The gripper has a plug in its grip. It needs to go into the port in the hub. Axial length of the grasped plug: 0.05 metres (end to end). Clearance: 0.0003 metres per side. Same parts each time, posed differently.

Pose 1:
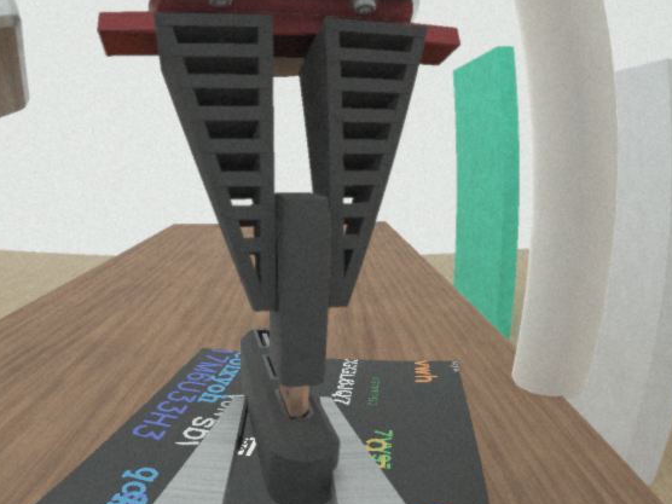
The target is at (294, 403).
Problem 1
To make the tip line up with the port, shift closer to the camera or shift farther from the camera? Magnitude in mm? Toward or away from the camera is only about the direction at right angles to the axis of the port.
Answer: closer, 0.2 mm
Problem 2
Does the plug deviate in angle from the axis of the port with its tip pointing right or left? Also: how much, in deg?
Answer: 0°
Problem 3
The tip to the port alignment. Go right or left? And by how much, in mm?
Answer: right, 0.2 mm
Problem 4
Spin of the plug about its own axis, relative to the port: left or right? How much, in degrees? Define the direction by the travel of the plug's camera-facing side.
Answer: 0°
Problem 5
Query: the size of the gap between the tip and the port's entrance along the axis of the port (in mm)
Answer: 0.2 mm

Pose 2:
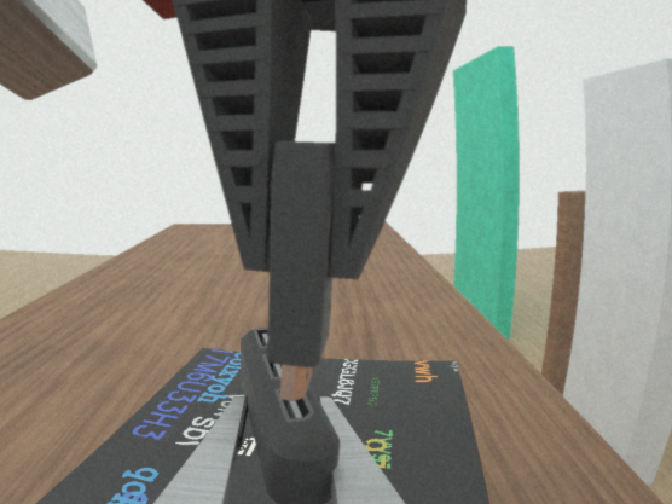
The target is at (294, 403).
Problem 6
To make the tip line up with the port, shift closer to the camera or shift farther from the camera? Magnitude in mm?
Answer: farther, 12.5 mm
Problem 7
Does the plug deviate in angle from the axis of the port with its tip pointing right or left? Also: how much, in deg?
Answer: left, 1°
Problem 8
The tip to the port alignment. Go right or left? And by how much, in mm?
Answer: left, 0.5 mm
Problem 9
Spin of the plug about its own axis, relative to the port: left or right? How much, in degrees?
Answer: left, 22°
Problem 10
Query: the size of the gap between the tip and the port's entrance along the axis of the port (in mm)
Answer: 11.5 mm

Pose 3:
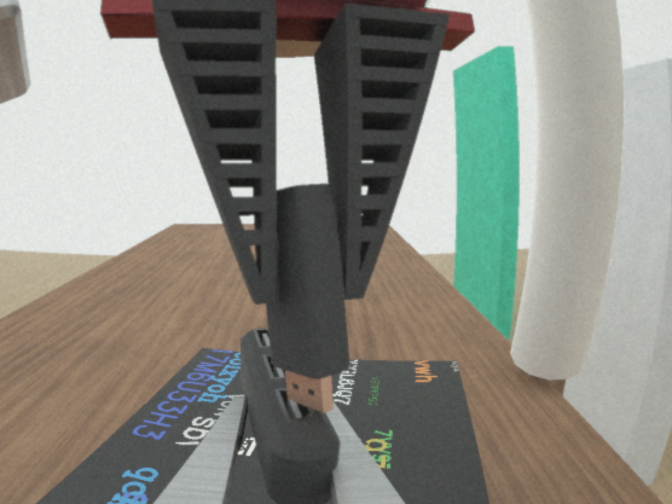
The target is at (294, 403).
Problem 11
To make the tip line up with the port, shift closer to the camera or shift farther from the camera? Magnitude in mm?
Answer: farther, 3.9 mm
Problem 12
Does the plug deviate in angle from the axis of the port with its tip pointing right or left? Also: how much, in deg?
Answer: right, 7°
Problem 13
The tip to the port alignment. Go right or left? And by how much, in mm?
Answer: left, 4.2 mm
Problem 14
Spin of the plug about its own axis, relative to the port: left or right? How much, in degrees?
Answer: right, 23°
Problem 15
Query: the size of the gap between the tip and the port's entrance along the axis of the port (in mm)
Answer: 2.2 mm

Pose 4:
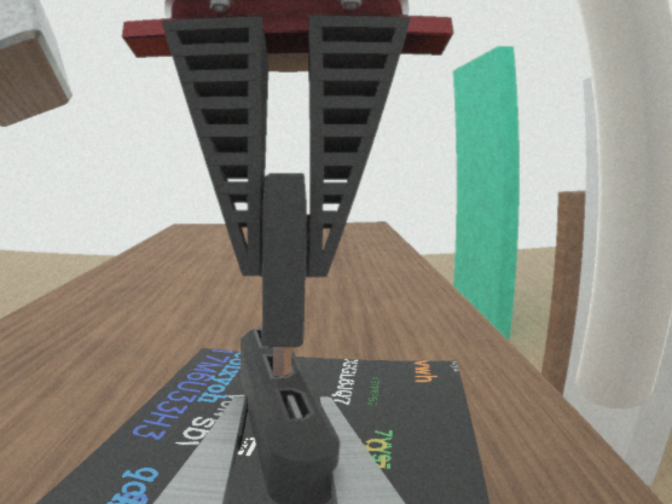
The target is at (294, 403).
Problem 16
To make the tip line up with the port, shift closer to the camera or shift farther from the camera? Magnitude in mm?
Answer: closer, 13.6 mm
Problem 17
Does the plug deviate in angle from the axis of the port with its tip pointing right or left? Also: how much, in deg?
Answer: 0°
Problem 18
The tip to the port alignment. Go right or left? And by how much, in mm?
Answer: right, 3.3 mm
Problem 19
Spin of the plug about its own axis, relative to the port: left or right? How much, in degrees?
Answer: left, 13°
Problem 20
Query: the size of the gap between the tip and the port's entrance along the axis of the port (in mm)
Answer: 4.1 mm

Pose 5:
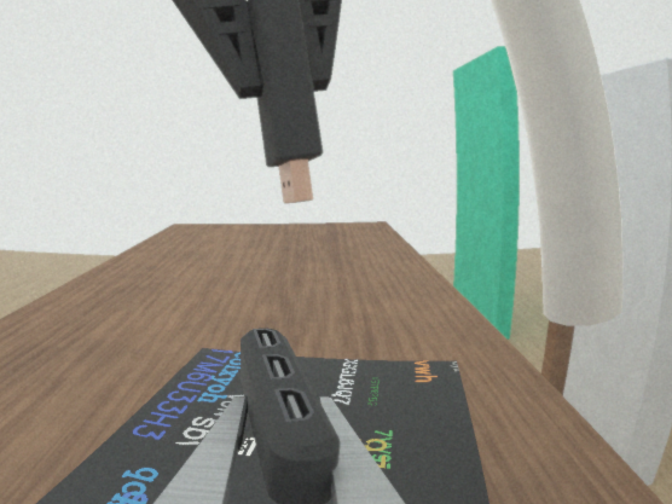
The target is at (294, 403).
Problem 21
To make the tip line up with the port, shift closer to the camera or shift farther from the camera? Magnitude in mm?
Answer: closer, 2.5 mm
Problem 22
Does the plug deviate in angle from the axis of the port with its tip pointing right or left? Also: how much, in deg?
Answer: right, 8°
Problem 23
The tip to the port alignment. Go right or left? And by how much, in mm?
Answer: right, 0.3 mm
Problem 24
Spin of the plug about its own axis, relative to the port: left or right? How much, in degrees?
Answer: 0°
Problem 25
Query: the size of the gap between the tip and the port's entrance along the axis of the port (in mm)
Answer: 48.4 mm

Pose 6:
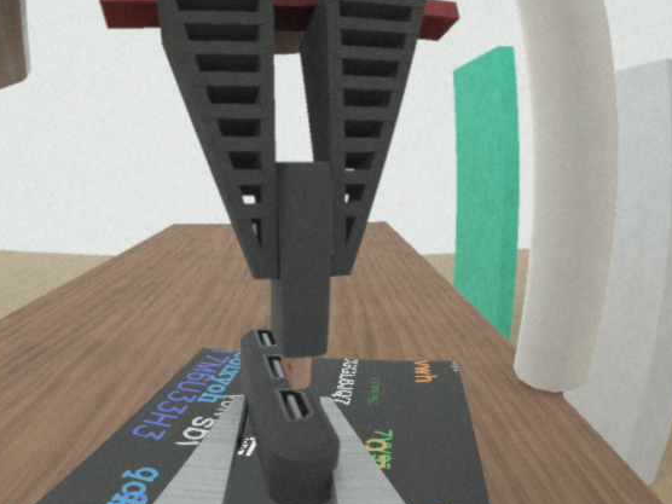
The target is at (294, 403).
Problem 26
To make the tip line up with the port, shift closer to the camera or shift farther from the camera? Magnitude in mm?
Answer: 0.0 mm
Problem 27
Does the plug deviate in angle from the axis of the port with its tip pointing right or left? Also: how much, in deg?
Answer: 0°
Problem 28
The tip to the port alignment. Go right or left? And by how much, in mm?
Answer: 0.0 mm
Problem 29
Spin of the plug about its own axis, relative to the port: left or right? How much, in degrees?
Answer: 0°
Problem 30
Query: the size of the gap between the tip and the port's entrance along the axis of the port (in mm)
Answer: 7.4 mm

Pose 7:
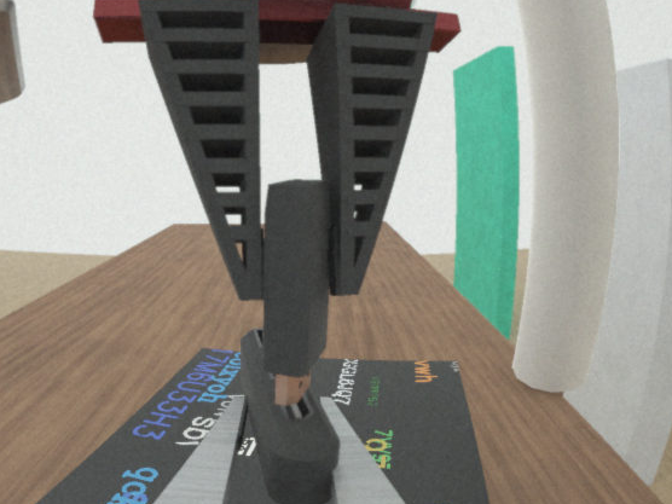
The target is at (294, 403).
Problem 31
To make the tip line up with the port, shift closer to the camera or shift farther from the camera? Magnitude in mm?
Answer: farther, 0.2 mm
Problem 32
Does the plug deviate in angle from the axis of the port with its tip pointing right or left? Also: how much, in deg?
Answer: 0°
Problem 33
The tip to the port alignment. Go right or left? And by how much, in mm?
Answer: right, 0.1 mm
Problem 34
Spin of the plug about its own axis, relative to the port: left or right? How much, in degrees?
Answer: left, 30°
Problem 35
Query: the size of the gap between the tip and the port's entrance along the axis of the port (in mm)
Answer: 3.1 mm

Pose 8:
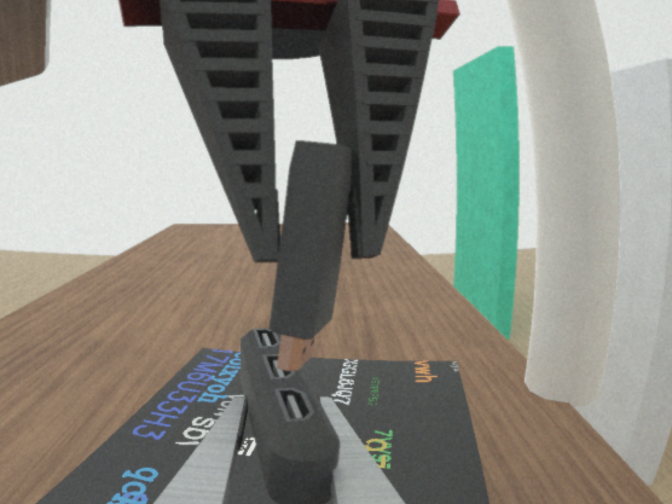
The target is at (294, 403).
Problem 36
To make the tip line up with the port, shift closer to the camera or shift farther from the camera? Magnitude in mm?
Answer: 0.0 mm
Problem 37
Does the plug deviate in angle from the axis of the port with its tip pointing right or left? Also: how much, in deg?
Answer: left, 6°
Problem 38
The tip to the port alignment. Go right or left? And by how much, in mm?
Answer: 0.0 mm
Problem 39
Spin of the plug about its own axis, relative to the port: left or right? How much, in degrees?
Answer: left, 31°
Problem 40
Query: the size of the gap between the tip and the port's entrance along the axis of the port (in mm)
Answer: 11.5 mm
